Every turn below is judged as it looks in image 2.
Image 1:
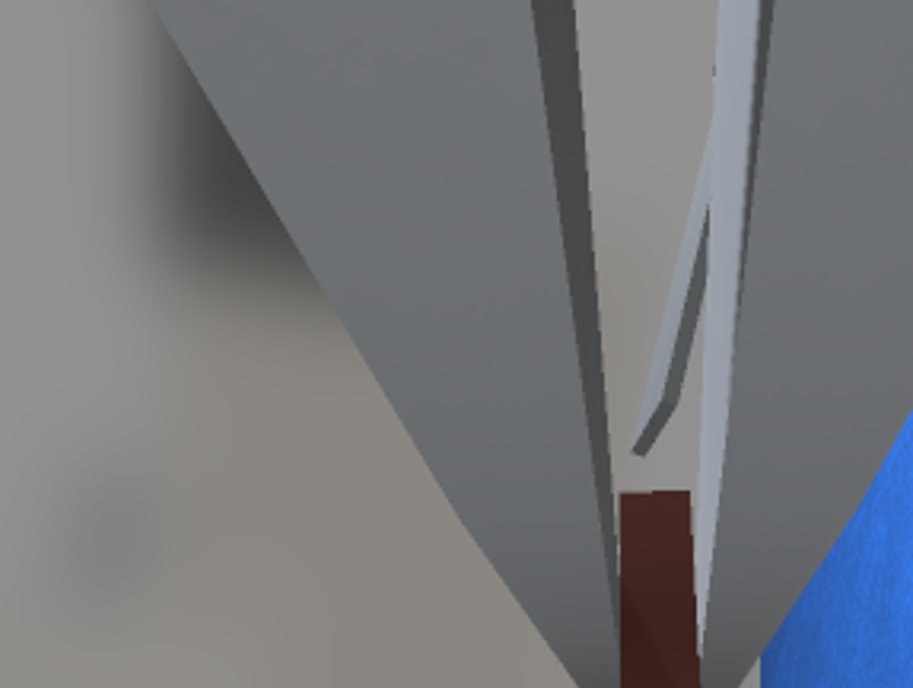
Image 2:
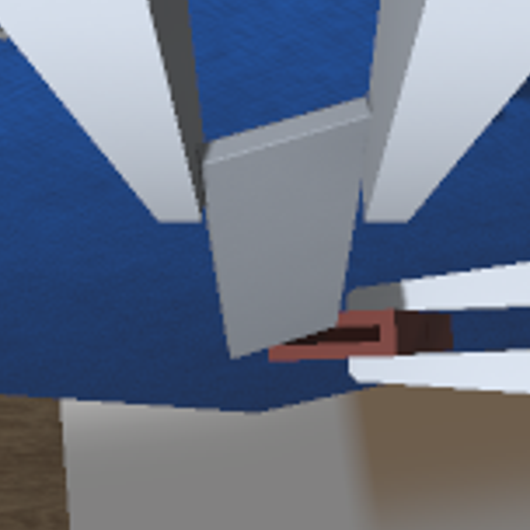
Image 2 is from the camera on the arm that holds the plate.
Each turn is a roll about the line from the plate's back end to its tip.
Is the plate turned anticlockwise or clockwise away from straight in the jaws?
Anticlockwise
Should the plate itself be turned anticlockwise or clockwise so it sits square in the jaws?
Clockwise
